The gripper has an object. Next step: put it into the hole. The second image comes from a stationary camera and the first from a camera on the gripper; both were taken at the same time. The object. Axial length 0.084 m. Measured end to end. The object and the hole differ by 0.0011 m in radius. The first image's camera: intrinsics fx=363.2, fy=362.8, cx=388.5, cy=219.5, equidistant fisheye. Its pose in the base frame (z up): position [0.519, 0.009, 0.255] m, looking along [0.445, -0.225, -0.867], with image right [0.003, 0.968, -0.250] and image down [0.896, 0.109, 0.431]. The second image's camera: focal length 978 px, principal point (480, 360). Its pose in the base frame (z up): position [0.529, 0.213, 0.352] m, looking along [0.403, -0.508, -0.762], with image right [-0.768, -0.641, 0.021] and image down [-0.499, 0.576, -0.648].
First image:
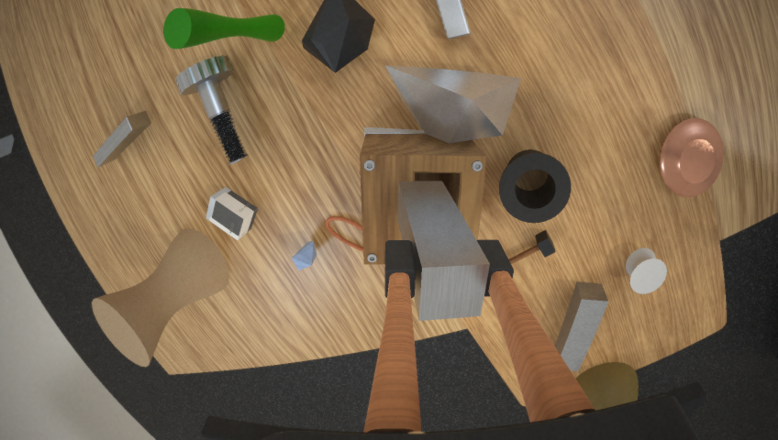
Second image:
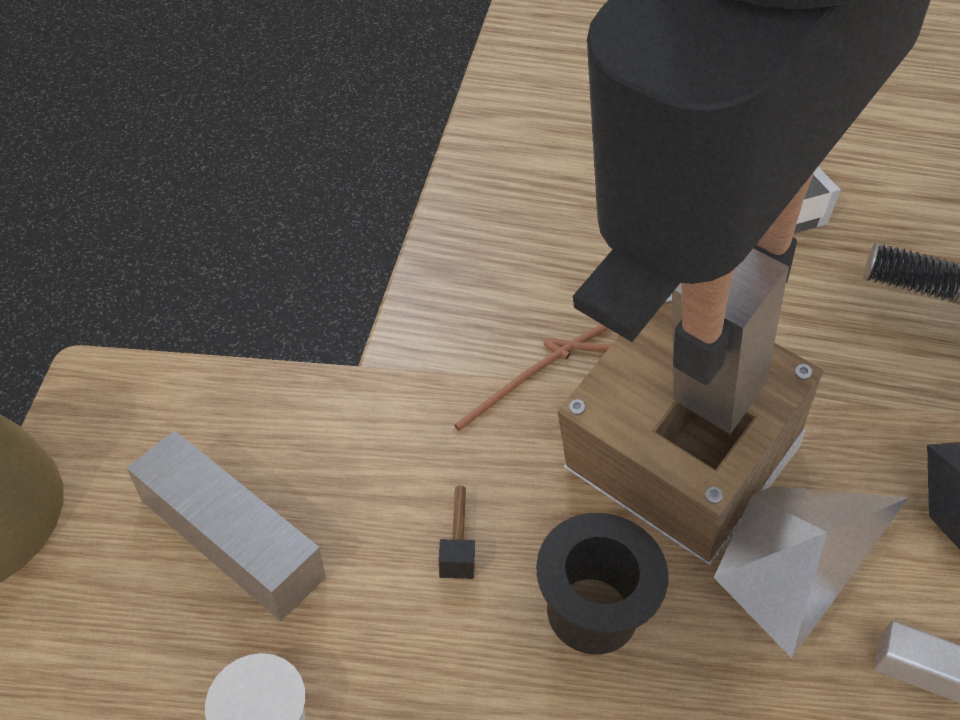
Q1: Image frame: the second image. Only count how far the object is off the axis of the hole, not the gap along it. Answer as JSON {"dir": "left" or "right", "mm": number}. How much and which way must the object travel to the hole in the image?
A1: {"dir": "left", "mm": 3.8}

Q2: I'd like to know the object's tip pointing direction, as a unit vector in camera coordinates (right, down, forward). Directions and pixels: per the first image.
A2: [-0.07, -0.44, 0.89]

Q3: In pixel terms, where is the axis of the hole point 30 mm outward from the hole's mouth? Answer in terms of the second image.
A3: (709, 386)

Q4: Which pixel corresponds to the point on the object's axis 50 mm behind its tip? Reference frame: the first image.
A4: (436, 246)

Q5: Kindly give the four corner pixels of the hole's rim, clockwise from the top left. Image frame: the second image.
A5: (694, 379), (755, 415), (715, 468), (654, 430)

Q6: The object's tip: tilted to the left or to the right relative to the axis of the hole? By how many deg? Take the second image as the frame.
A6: right, 2°

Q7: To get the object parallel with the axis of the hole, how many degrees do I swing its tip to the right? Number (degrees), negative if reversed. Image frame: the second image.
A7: -2

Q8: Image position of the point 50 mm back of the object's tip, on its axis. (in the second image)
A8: (725, 330)

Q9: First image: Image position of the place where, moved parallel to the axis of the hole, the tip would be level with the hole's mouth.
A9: (418, 196)

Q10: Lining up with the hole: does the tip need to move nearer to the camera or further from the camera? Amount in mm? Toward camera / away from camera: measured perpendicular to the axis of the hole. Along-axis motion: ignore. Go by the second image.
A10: nearer, 9.9 mm

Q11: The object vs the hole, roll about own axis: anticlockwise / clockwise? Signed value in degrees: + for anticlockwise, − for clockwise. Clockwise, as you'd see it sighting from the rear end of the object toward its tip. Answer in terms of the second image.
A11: 0

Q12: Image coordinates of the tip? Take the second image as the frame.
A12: (719, 391)

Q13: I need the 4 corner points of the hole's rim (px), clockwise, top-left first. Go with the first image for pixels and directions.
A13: (414, 173), (460, 173), (457, 215), (413, 215)

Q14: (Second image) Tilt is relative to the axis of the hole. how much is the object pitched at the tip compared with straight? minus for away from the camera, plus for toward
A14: -4°

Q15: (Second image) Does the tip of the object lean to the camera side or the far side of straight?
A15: It leans to the far side, by 4°.

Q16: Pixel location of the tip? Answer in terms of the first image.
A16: (419, 201)

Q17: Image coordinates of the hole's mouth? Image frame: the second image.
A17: (704, 423)

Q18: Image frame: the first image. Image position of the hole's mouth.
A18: (436, 194)

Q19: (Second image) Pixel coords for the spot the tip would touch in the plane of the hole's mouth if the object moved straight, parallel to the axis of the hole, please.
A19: (718, 401)

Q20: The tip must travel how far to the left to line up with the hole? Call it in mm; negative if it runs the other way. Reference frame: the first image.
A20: -10.4

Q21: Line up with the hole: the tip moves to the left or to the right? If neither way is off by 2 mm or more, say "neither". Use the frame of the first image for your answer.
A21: right
